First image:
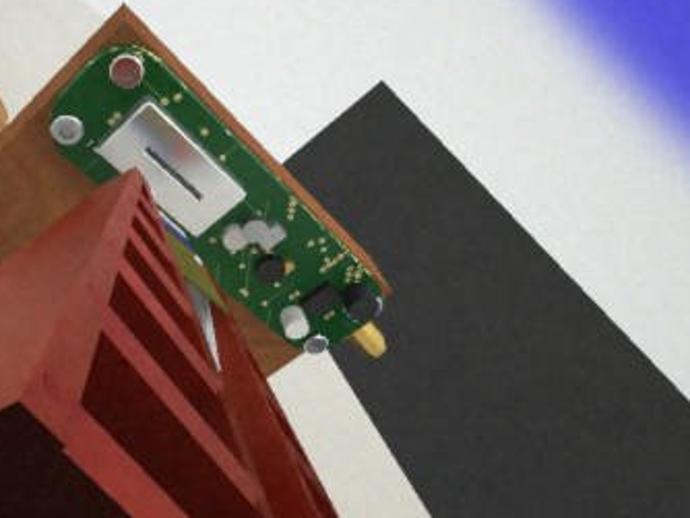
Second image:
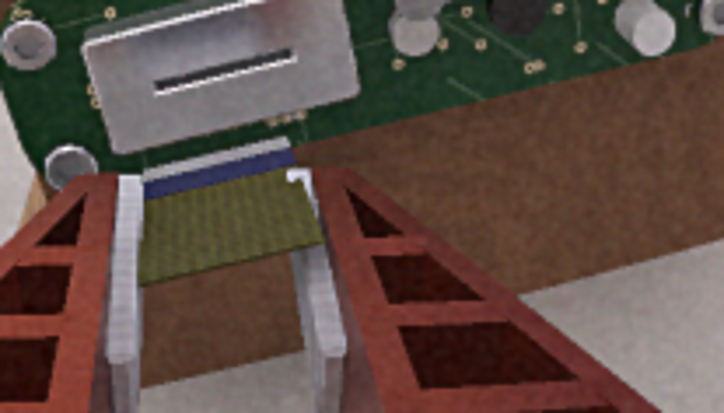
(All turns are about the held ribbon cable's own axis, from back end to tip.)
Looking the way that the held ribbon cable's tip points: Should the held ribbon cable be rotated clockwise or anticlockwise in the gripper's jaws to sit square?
clockwise
